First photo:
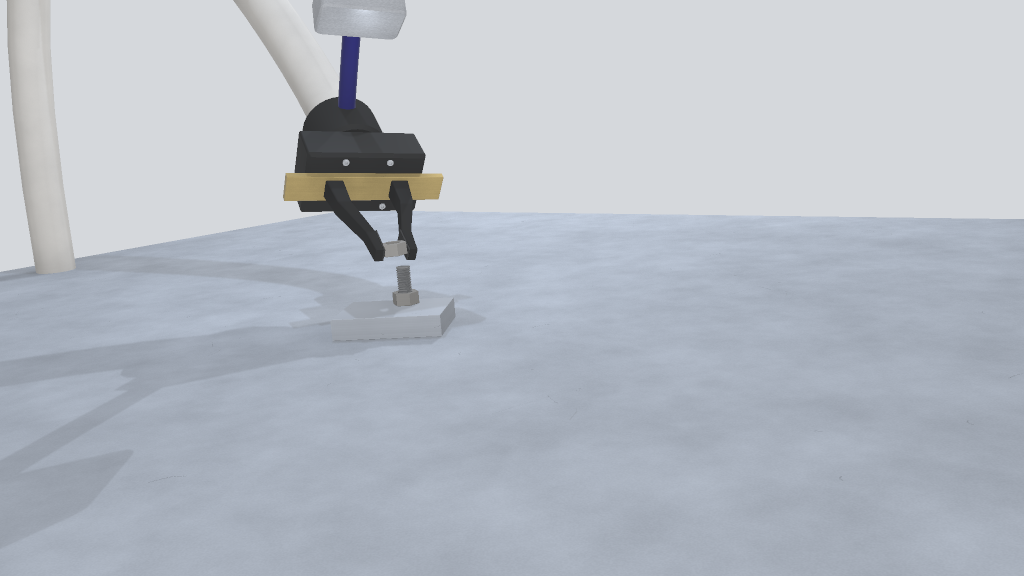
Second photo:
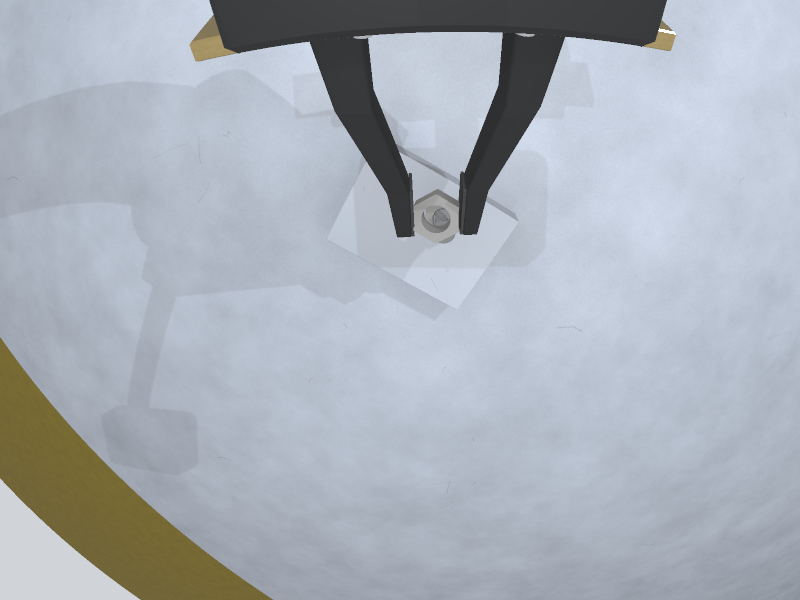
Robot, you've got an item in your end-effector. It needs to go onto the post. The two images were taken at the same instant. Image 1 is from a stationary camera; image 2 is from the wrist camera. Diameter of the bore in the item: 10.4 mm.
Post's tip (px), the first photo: (402, 266)
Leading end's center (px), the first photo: (394, 254)
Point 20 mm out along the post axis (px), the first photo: (400, 237)
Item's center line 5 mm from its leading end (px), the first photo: (393, 247)
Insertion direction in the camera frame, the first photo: [0.07, 0.98, 0.20]
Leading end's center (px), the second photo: (437, 212)
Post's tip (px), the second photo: (443, 232)
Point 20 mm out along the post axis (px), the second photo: (442, 250)
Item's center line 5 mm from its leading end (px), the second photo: (436, 216)
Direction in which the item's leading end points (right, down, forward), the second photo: [0.16, -0.46, 0.87]
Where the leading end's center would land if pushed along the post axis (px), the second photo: (438, 207)
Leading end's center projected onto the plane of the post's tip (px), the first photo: (395, 265)
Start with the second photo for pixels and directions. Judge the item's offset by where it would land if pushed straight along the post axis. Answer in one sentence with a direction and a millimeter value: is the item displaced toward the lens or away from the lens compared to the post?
It is displaced 10.1 mm toward the lens.
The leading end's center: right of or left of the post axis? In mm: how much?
2.9 mm left
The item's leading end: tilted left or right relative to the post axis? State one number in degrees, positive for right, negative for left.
2
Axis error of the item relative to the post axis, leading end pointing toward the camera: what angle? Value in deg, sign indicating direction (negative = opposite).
0
